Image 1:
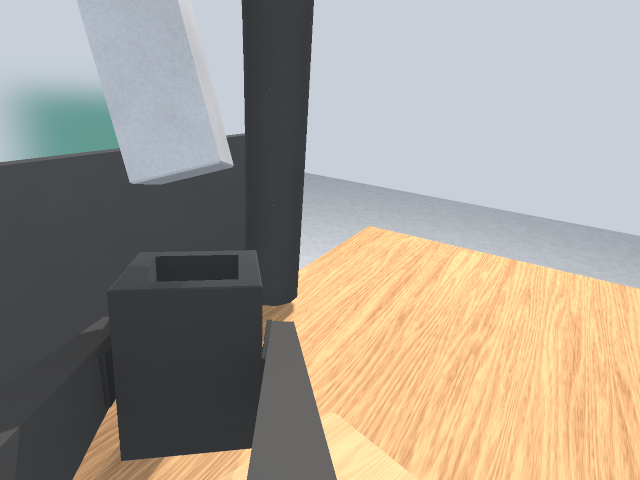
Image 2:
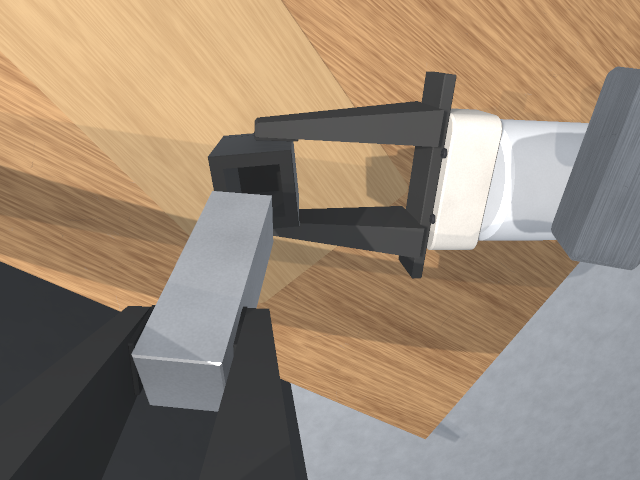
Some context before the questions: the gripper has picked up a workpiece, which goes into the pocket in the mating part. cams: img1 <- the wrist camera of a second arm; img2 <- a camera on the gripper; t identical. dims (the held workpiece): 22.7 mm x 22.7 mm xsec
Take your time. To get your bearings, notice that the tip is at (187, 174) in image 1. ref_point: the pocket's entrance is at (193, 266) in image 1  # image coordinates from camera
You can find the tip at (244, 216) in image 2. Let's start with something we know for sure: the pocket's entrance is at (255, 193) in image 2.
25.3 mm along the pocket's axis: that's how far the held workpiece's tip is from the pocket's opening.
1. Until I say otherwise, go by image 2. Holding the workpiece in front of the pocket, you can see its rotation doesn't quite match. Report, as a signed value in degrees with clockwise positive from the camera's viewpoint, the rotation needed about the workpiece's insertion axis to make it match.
-7 degrees
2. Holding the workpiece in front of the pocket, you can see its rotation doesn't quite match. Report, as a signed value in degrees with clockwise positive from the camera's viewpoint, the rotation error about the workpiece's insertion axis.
+7 degrees
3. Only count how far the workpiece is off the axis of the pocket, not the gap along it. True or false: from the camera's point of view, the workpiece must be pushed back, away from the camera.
False
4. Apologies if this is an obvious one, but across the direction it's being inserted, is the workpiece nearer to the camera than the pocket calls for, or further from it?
further
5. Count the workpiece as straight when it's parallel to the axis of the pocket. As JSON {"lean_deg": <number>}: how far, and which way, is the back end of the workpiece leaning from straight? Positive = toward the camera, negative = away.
{"lean_deg": -16}
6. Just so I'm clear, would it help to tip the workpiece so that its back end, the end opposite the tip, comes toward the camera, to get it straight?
Yes
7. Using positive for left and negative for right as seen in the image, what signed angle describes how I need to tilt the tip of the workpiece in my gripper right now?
2°
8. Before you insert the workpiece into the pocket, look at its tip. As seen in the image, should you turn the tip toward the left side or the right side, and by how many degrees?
The left side, 2 degrees
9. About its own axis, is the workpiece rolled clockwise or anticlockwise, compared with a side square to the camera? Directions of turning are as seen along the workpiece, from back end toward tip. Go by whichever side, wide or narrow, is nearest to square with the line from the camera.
anticlockwise
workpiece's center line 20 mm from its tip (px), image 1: (166, 100)
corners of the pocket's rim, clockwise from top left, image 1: (155, 256), (238, 254), (238, 279), (138, 282)
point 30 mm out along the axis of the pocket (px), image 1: (189, 157)
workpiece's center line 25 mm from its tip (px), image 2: (229, 258)
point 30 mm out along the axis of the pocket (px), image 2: (248, 218)
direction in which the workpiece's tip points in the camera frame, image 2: [0.08, -0.63, 0.78]
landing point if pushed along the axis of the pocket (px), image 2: (250, 196)
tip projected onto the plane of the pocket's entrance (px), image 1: (190, 264)
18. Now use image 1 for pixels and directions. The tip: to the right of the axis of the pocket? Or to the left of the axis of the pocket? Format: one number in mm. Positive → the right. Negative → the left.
-0.9
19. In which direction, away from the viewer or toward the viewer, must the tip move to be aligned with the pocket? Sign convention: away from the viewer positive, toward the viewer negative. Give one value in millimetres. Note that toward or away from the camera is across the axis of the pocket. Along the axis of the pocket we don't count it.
-2.4
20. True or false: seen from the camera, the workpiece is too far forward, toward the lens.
False
